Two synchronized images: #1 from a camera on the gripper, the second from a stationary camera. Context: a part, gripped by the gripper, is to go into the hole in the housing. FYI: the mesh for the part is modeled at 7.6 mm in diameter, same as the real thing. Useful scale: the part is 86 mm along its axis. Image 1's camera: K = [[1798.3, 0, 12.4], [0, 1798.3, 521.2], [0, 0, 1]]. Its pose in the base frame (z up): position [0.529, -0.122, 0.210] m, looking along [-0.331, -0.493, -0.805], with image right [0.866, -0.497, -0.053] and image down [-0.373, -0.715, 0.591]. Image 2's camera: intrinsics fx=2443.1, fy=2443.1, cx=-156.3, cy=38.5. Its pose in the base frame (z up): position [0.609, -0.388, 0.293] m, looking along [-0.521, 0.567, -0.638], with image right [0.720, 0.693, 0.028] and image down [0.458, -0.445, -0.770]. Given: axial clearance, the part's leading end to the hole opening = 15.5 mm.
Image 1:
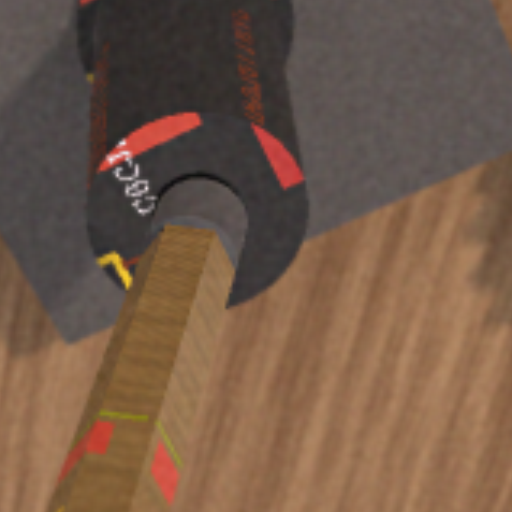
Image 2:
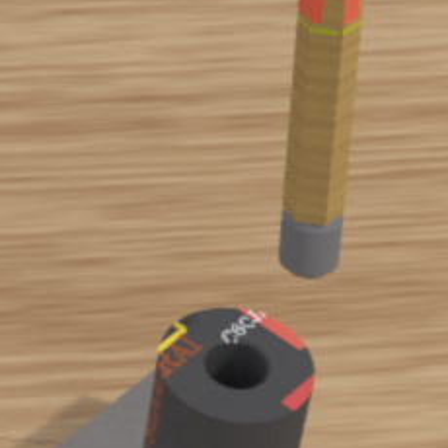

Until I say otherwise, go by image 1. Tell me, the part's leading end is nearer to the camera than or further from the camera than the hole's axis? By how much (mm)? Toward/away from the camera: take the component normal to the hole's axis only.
7.8 mm nearer
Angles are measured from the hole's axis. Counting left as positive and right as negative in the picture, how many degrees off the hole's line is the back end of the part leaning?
10°
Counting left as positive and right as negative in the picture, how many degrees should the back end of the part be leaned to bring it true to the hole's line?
-10°
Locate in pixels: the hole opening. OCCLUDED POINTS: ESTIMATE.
[196, 216]
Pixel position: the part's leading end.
[202, 215]
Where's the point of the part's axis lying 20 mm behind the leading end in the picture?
[163, 337]
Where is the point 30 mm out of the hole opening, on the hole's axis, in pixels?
[208, 390]
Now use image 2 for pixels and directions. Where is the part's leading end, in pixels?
[307, 265]
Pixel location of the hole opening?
[236, 363]
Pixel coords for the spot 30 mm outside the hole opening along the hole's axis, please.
[268, 195]
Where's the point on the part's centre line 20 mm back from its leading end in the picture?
[319, 132]
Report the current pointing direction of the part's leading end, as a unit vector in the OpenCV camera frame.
[0.02, 0.87, 0.50]
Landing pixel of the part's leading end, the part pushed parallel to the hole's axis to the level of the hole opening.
[290, 350]
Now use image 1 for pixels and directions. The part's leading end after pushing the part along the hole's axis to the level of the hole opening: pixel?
[197, 136]
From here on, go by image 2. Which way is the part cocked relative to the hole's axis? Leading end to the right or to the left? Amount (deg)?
5 deg right
